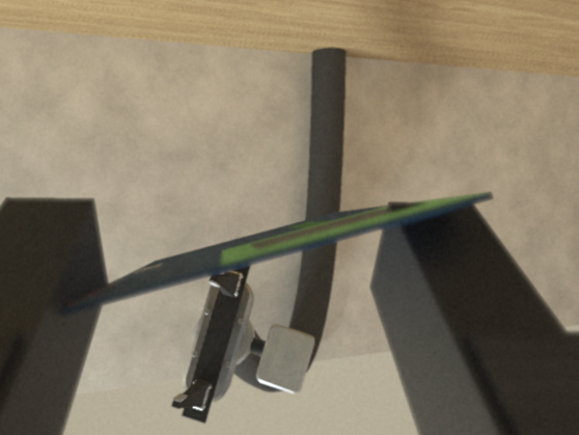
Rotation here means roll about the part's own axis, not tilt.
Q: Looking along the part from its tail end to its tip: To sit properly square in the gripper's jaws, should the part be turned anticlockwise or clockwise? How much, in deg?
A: 16° clockwise
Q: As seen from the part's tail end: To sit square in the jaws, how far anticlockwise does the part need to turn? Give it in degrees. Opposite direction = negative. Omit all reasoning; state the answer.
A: -16
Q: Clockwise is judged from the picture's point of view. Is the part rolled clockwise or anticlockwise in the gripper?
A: anticlockwise
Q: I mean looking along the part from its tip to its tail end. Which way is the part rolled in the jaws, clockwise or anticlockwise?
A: clockwise
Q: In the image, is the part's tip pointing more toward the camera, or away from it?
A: away
